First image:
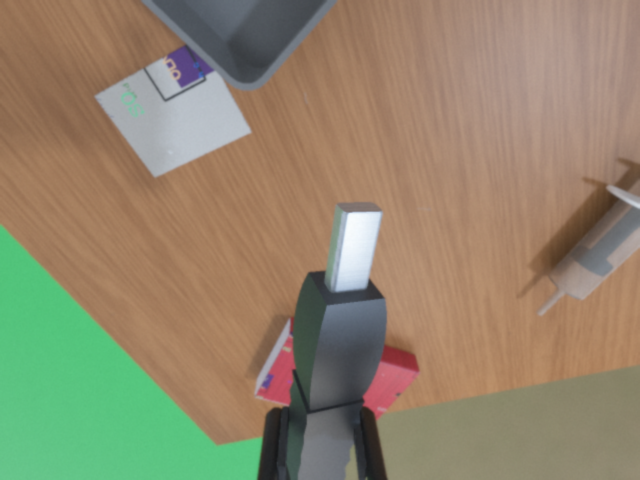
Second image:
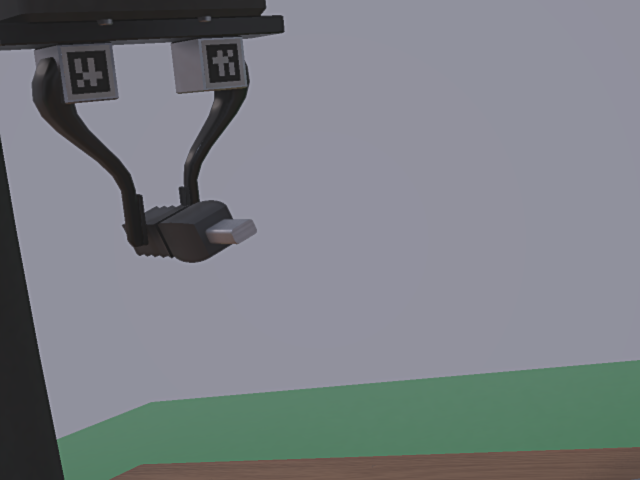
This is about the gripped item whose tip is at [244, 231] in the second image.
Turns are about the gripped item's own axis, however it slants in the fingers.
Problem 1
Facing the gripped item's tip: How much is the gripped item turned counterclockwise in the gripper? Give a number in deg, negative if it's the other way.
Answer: 18
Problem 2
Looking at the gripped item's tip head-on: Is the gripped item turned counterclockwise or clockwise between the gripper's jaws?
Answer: Counterclockwise
